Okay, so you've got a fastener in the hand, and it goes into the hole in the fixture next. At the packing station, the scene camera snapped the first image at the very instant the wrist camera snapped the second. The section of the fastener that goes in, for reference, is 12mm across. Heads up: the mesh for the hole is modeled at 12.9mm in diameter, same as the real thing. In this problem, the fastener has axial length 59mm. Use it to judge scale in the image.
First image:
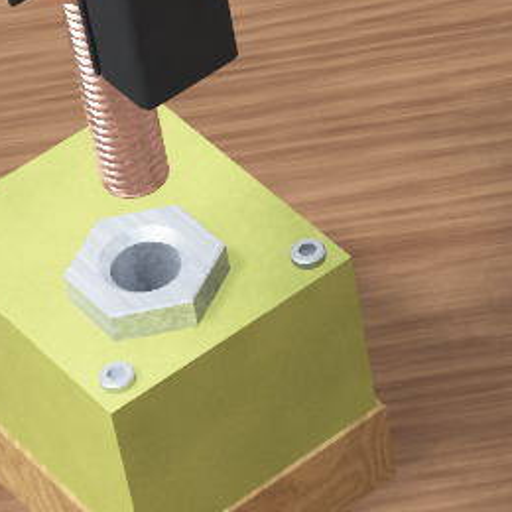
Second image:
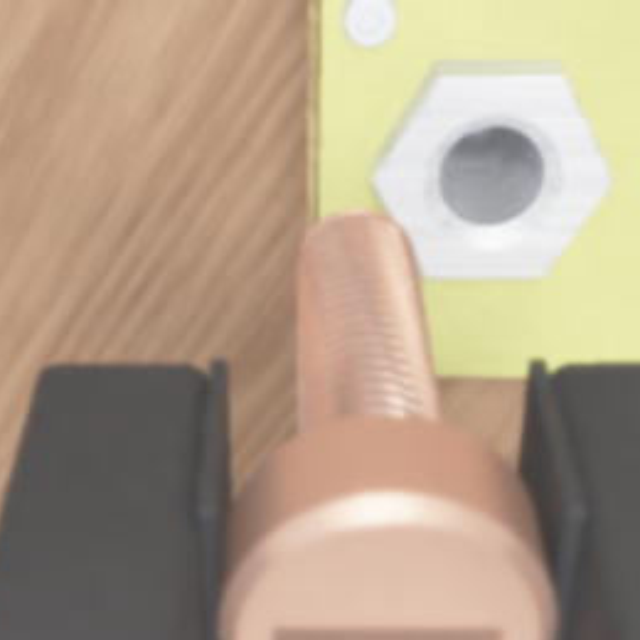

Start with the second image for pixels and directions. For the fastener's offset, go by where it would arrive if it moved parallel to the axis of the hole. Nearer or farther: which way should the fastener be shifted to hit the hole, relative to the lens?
Farther
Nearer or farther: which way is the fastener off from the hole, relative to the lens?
Nearer
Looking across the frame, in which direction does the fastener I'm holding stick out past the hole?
To the left.
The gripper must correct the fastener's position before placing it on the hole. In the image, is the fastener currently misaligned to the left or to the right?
To the left
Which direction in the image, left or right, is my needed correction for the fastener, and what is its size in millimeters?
Right, 15.8 mm
